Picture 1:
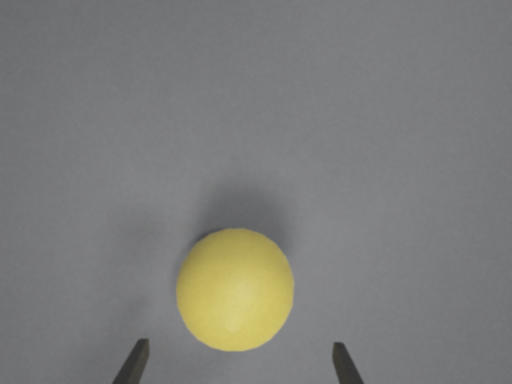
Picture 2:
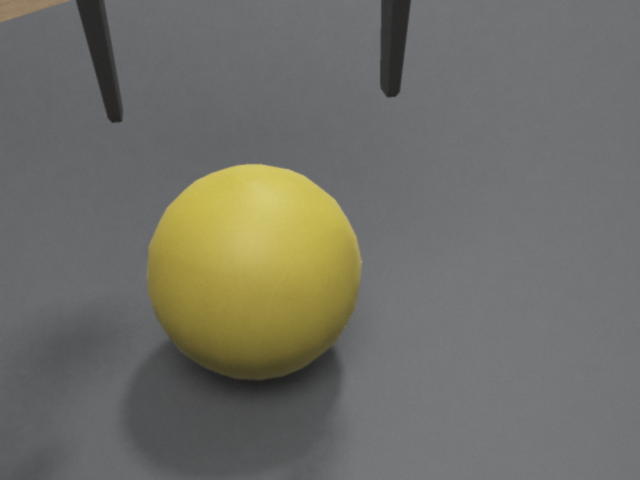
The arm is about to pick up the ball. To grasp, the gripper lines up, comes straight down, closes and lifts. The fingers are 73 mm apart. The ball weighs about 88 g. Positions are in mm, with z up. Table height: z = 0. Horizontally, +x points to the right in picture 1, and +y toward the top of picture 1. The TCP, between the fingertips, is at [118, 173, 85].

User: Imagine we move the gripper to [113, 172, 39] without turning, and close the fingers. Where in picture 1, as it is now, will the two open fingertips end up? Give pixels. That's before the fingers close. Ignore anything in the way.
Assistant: [166, 285] and [301, 288]

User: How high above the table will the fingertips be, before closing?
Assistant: 39 mm

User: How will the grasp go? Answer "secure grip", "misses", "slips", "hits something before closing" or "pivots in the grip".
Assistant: secure grip
